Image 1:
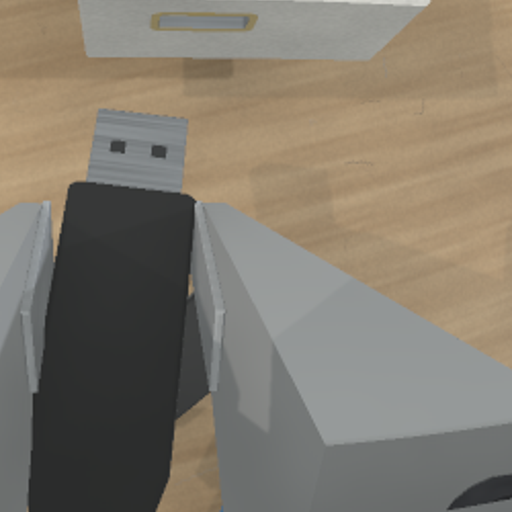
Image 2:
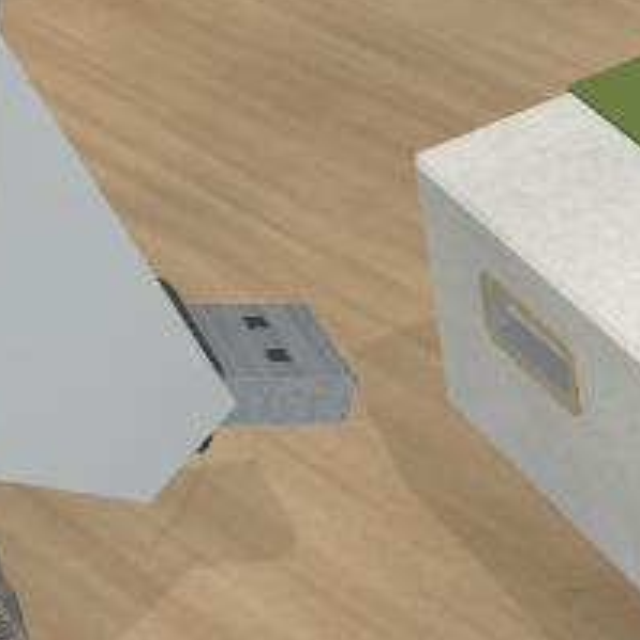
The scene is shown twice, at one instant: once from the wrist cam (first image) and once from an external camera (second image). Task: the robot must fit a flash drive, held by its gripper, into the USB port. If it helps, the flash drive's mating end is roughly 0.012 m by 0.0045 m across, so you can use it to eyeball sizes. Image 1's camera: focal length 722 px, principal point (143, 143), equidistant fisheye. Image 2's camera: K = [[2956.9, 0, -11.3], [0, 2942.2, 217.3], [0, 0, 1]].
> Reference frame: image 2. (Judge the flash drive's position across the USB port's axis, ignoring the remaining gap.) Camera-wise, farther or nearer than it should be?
Farther

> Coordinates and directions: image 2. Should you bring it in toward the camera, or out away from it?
In toward the camera

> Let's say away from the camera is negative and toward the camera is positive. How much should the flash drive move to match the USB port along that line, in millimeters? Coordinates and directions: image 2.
+7.1 mm

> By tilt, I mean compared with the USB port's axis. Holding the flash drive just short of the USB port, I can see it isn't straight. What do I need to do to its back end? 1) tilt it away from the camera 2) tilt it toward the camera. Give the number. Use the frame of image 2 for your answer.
1

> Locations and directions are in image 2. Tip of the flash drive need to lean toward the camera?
Yes

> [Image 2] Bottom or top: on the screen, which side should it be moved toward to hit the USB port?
bottom

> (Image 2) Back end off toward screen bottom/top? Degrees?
Toward screen top, 20.1°
